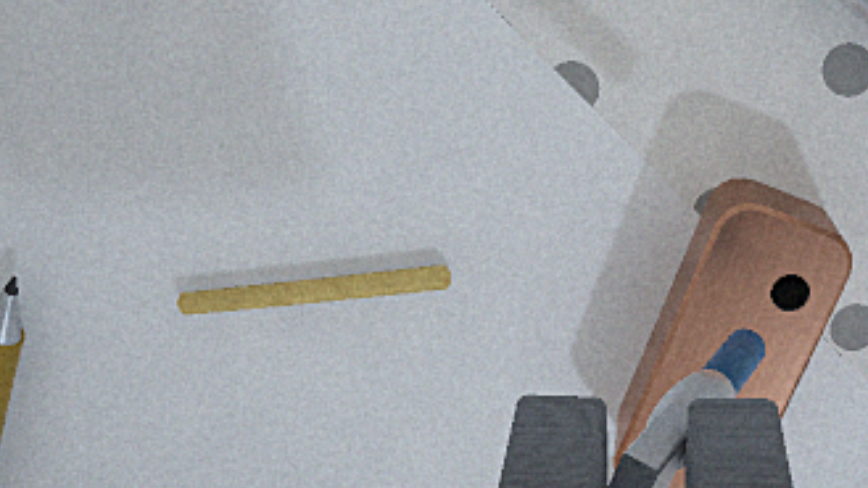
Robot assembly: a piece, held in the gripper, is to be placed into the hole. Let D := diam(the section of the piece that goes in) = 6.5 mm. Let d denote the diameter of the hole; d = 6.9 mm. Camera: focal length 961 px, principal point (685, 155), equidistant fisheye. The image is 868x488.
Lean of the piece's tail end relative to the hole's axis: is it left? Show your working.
Leading end at (746, 346)
30 mm back along its center line: (679, 431)
If it were straight, that would be at (767, 436)
The difference has a component of 82.8 px left
At about 7.6 px/mm, that's 82.8 / 7.6 = 10.9 mm
Its tail end leans asin(10.9 / 30) = 21° that way, so its leading end points right
Answer: yes
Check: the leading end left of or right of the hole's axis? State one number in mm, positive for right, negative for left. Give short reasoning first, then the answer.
Leading end at (746, 346), hole at (790, 293)
Gap along the axis ≈ 23.7 mm
Pushed straight in, it lands at (735, 295)
Its miss has a component of 53.6 px left
Scale that way ≈ 5.47 px/mm
Offset = 53.6 / 5.47 = 9.8 mm
Answer: -9.8
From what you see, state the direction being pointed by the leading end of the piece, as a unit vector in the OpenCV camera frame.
[0.35, -0.20, 0.92]
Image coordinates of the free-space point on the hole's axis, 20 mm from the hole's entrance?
(806, 334)
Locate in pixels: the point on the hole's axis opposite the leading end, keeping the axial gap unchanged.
(810, 343)
